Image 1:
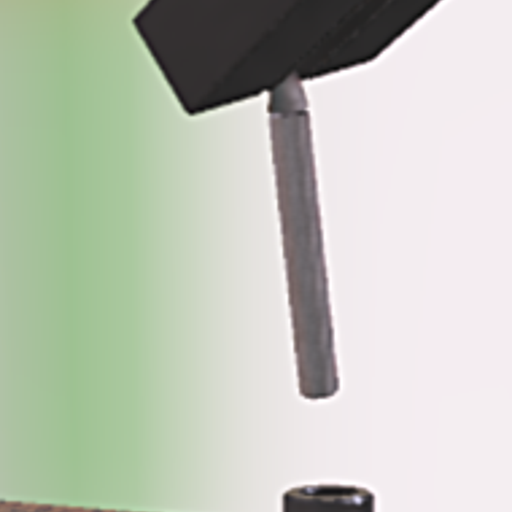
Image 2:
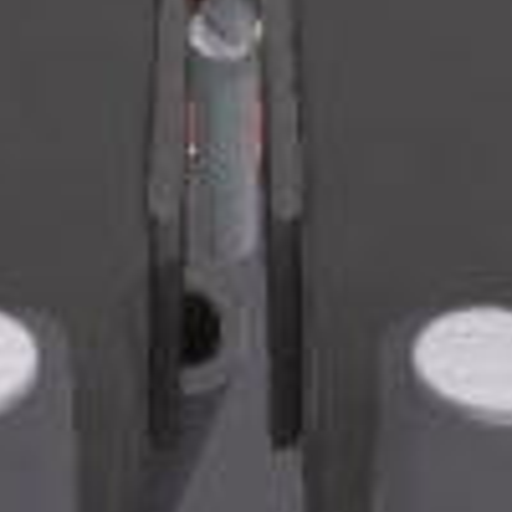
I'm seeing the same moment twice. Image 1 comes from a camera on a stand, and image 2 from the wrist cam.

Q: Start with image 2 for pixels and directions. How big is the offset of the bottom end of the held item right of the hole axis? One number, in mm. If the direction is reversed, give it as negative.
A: +0.5
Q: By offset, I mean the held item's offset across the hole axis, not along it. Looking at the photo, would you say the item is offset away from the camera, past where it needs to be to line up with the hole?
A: Yes
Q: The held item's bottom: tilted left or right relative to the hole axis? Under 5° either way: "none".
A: Right
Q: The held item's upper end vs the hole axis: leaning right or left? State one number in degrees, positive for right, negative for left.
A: -9
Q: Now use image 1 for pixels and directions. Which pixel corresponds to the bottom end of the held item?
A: [319, 394]
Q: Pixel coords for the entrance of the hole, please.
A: [328, 491]
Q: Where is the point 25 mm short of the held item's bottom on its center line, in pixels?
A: [289, 120]
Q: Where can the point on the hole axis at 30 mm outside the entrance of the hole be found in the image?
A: [328, 156]
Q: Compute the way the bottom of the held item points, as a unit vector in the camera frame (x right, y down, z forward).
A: [0.14, 0.94, 0.32]
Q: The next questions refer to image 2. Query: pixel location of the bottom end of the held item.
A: [224, 237]
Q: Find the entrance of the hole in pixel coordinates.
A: [184, 324]
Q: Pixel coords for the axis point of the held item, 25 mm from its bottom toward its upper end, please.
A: [224, 33]
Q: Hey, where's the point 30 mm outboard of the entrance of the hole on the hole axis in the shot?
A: [266, 100]
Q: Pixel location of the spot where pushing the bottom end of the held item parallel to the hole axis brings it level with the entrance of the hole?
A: [203, 294]
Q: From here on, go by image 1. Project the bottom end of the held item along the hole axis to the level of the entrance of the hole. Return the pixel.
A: [320, 487]
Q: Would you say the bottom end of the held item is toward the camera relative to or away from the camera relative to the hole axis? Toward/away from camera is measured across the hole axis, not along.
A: Away
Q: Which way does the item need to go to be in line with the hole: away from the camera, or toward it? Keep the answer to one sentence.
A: It needs to go toward the camera.
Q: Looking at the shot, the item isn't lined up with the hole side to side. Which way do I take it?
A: Right
